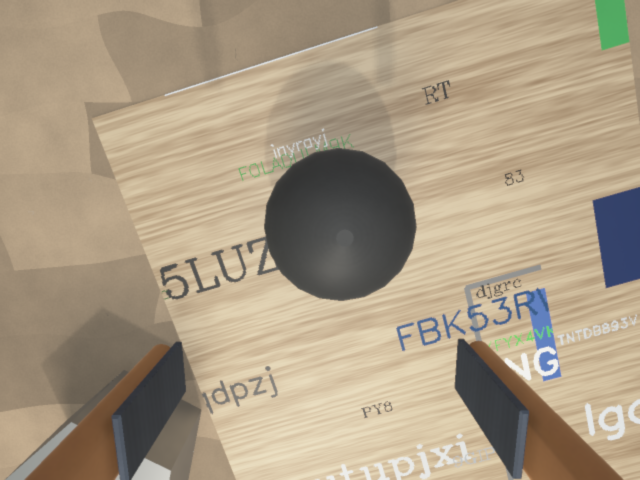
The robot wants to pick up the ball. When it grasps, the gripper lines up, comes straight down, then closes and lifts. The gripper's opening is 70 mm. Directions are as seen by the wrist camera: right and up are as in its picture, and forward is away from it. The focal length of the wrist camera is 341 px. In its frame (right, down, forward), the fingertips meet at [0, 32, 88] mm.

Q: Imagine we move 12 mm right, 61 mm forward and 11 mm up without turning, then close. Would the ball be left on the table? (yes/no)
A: yes
